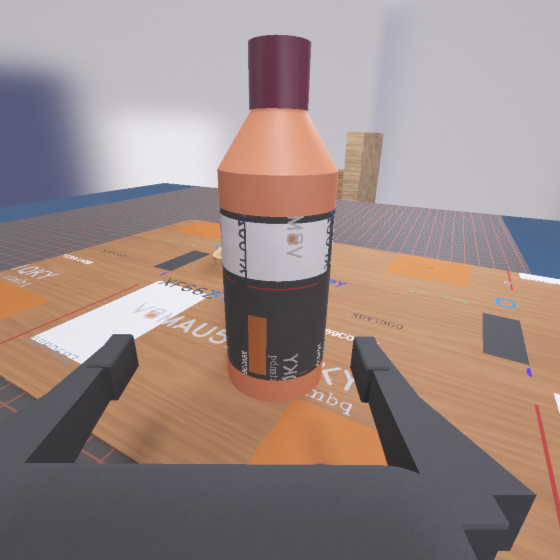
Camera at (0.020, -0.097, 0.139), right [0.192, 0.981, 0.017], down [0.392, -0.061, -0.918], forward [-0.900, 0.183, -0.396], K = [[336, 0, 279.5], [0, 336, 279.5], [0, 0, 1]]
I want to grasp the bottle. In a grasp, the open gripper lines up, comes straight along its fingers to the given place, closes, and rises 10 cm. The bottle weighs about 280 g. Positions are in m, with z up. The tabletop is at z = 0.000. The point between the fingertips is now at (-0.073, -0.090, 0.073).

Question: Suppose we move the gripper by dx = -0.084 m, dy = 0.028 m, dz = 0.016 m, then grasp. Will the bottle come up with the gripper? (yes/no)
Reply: yes

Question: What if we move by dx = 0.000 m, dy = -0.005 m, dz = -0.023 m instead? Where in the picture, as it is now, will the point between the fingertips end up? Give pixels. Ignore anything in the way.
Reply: (232, 406)

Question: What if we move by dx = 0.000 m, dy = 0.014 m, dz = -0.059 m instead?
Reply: (282, 467)

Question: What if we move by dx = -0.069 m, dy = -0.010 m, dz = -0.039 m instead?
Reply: (217, 339)
